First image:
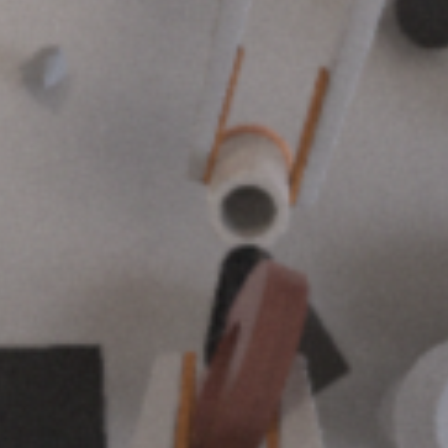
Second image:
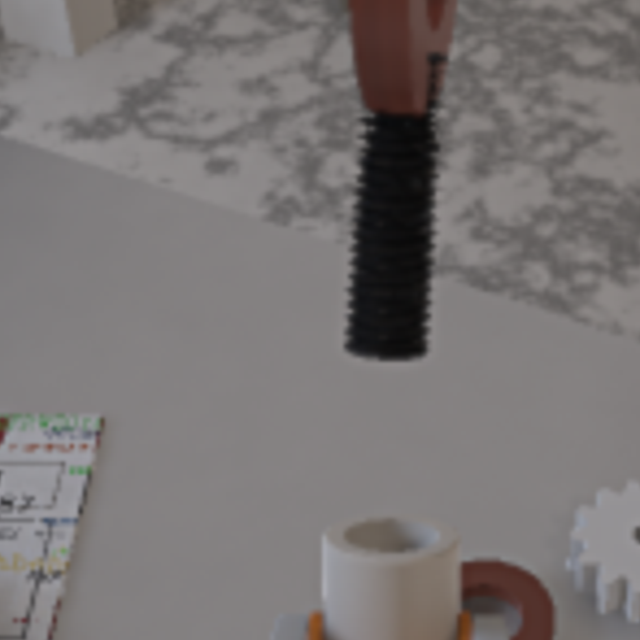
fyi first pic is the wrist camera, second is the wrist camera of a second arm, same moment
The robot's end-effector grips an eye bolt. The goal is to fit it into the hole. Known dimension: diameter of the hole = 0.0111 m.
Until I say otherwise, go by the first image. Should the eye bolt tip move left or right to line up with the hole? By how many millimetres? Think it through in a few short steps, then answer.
Tip at (248,268), hole at (248,211)
Gap along the axis ≈ 21.3 mm
Pushed straight in, it lands at (249,224)
Its miss has a component of 1.1 px right
Scale that way ≈ 5.22 px/mm
Offset = 1.1 / 5.22 = 0.2 mm
Answer: left, 0.2 mm
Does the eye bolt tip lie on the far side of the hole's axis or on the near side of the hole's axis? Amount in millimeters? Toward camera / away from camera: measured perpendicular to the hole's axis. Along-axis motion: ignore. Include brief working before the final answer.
The first image: tip at (248,268), hole at (248,211)
The second image: tip at (385,351), hole at (391,535)
Let g be the gap along the axis, d the offset away from the first image's camera, and s the offset to the right in the first image
s ≈ 0.2 mm
In the first image it looks 9.9 mm out along the axis: 0.36 g + 0.93 d = 9.9
In the second image it looks 20.8 mm out along the axis: 0.94 g + 0.34 d - 0.08 s = 20.8
Solving: g = 21.3 mm, d = 2.4 mm
Answer: far side, 2.4 mm
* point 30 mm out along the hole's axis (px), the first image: (247,275)
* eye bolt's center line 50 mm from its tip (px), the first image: (226,412)
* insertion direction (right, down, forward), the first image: [-0.02, -0.25, 0.97]
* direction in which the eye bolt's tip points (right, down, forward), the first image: [0.04, -0.25, 0.97]
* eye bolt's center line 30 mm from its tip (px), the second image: (403,87)
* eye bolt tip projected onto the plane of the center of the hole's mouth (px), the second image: (384,528)
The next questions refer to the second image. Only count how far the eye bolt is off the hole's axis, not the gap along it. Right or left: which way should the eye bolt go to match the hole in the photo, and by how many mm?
Right, 0.8 mm
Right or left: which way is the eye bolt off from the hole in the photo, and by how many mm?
Left, 0.8 mm
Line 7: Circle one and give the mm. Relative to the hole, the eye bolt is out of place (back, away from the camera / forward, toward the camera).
Back, away from the camera, 2.4 mm
